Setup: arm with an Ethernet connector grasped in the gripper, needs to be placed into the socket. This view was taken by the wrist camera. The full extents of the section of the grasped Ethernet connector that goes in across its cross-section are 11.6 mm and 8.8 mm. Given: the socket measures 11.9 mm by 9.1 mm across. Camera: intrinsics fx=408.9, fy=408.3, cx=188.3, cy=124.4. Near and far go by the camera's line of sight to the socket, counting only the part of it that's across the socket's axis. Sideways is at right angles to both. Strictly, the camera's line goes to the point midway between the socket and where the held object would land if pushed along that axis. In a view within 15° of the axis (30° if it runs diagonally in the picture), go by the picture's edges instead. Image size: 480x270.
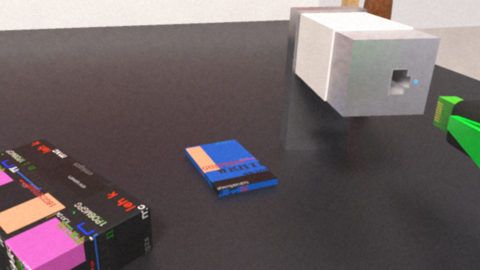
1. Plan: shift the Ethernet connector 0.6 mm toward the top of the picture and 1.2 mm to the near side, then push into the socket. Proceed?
Not yet. Swing the Ethernet connector's tail end 6 degrees to the far side, pivoting on its leading end. Then make that move, and slide it straight in.
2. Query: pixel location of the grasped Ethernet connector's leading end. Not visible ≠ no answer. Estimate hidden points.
[444, 110]
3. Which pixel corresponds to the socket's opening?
[398, 82]
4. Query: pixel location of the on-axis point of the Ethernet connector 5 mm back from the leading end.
[451, 114]
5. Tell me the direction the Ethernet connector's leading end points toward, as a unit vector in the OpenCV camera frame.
[0.04, -0.33, 0.94]
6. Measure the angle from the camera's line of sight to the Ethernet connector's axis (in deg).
34 degrees
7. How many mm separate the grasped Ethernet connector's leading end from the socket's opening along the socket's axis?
34.3 mm
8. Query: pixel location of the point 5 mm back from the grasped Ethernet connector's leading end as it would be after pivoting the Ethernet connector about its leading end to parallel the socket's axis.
[452, 115]
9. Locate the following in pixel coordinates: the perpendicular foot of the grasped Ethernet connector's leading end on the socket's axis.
[442, 107]
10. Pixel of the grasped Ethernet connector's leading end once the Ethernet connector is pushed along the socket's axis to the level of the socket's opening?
[399, 84]
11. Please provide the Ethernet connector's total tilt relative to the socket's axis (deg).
6 degrees
